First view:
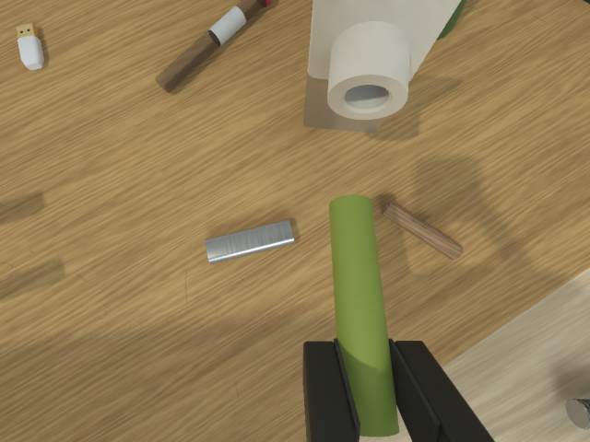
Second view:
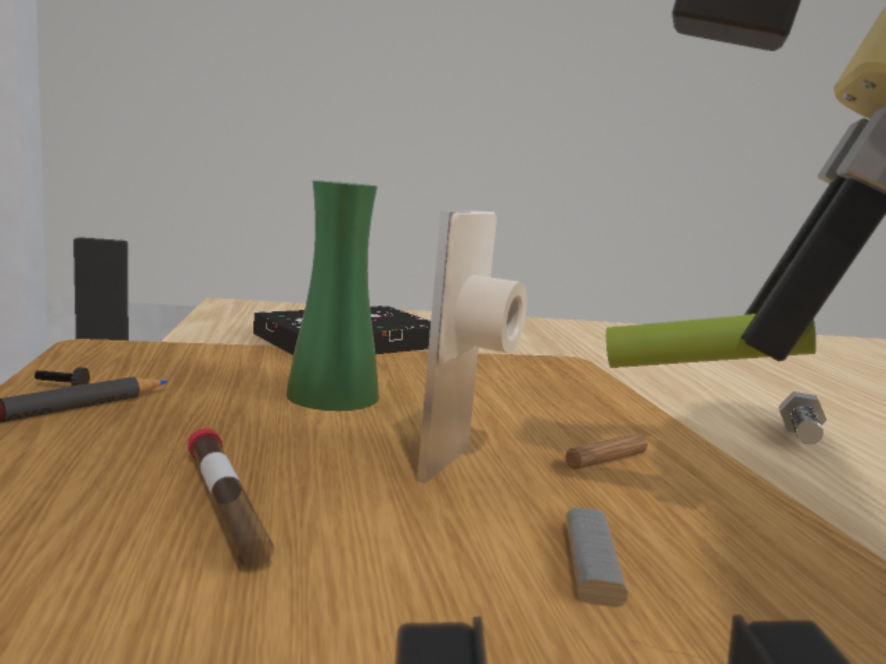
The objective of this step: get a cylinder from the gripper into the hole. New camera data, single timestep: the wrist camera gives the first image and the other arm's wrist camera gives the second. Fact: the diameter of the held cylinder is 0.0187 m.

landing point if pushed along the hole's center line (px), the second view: [511, 330]
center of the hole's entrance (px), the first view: [366, 100]
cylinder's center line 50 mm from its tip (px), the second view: [726, 338]
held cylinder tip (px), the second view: [609, 347]
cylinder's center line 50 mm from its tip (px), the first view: [360, 323]
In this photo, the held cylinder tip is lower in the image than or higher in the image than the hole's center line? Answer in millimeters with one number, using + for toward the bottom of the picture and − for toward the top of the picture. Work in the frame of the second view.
+6.1
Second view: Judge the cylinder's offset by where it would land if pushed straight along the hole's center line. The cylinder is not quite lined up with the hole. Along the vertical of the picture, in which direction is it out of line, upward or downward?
Downward
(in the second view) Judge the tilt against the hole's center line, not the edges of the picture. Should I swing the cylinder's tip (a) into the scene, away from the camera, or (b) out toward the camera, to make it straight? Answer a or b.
a
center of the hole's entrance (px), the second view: [514, 317]
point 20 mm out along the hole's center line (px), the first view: [363, 141]
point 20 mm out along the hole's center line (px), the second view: [554, 324]
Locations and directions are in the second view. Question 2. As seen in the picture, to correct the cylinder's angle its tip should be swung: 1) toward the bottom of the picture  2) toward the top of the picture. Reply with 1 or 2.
2
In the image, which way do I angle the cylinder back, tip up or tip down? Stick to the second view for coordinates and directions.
Tip up
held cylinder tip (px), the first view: [350, 204]
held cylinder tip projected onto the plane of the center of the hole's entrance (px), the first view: [356, 106]
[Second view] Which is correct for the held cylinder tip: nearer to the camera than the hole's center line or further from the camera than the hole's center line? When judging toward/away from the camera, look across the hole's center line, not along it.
nearer
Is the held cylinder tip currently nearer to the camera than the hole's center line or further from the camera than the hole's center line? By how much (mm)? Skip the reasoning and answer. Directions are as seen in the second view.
nearer, 1.9 mm
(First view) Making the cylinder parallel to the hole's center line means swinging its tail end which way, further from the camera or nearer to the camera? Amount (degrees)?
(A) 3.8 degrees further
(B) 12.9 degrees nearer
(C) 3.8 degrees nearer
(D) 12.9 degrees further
D
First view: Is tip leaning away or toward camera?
away
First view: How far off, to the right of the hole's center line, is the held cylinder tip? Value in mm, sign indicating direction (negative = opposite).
-4.1
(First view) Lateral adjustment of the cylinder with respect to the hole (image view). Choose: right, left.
Right
